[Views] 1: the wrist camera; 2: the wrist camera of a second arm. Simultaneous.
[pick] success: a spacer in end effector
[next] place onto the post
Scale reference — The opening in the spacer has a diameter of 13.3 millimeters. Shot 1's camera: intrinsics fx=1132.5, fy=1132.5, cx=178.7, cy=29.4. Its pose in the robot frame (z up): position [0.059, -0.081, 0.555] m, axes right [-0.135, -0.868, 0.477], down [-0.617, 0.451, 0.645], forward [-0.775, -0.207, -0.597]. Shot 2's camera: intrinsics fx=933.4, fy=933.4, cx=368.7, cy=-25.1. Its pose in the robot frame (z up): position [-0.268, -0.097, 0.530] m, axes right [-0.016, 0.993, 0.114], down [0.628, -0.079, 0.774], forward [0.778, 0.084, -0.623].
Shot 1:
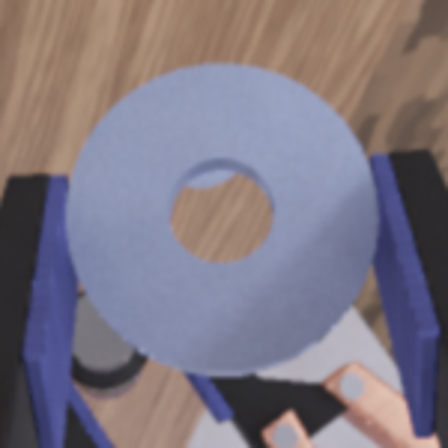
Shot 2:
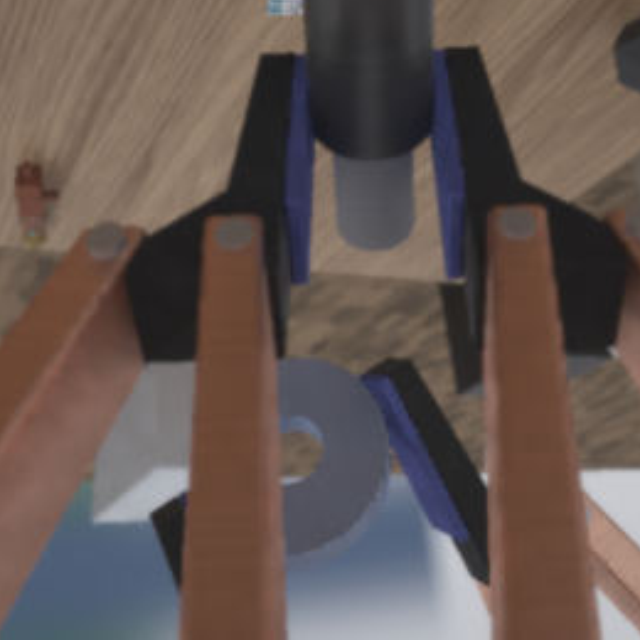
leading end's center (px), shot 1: [221, 220]
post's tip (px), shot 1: [102, 328]
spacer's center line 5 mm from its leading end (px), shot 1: [221, 211]
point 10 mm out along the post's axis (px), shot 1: [101, 323]
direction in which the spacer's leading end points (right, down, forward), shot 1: [0.05, 0.38, 0.92]
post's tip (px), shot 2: [375, 222]
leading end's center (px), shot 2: [289, 448]
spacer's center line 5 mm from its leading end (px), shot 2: [292, 461]
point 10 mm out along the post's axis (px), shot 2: [376, 266]
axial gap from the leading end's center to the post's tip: 56.4 mm
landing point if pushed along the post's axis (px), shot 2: [265, 232]
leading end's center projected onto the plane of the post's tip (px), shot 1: [192, 274]
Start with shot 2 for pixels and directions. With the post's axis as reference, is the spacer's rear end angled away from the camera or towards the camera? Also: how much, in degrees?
away, 6 degrees
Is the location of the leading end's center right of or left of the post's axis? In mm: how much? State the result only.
left, 18.2 mm
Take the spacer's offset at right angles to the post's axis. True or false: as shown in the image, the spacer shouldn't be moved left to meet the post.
True
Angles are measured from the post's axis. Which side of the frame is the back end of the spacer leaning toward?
Right
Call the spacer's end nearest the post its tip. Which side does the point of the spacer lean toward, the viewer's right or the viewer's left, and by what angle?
The viewer's left, 3°
